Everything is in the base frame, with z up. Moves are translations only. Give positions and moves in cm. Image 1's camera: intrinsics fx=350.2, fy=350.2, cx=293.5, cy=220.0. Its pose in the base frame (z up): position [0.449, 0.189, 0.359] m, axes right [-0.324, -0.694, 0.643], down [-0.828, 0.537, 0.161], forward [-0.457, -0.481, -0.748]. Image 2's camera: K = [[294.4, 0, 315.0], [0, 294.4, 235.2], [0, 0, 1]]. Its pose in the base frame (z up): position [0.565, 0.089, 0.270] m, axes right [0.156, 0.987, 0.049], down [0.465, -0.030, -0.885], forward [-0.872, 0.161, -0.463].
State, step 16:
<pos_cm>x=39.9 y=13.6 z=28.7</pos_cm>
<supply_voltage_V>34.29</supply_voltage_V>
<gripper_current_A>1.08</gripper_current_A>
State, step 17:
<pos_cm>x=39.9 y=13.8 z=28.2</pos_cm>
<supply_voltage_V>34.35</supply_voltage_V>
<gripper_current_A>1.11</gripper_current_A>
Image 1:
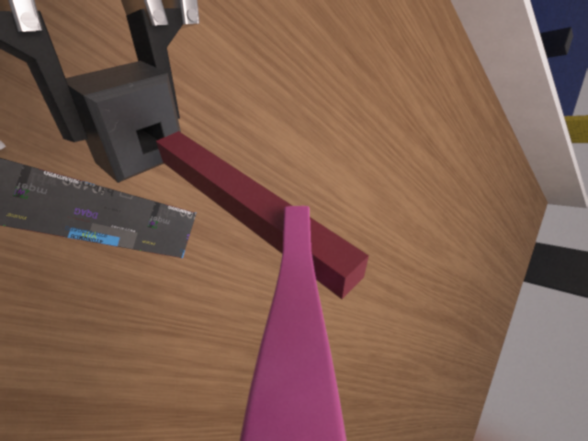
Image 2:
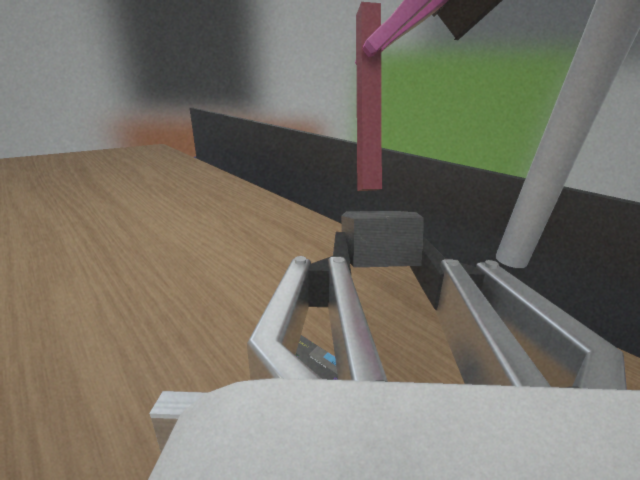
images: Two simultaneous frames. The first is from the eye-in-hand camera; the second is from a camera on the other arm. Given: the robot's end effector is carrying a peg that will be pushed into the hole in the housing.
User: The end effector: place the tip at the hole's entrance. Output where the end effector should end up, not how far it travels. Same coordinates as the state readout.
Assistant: x=40.3 y=14.0 z=27.2
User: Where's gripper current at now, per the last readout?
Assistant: 1.11 A
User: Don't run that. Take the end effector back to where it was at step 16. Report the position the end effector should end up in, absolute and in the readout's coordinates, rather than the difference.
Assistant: x=39.9 y=13.6 z=28.7
